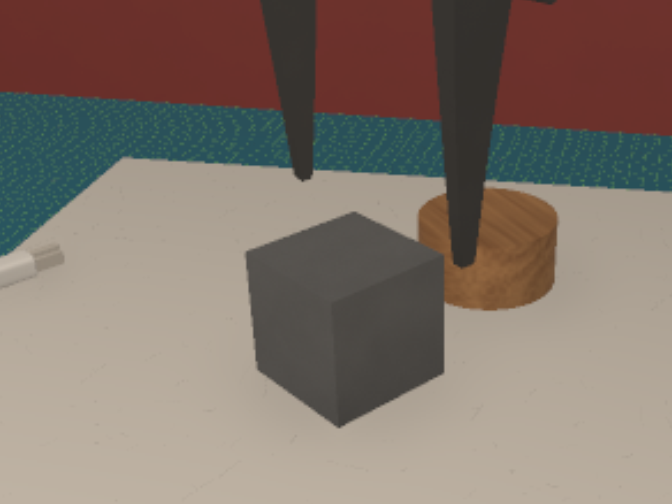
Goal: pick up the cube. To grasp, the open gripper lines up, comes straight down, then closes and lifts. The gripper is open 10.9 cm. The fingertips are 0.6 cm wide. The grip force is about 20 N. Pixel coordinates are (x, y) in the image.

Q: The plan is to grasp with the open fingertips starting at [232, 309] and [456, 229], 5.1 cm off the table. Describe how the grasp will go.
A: It's held firmly, and lifts cleanly.
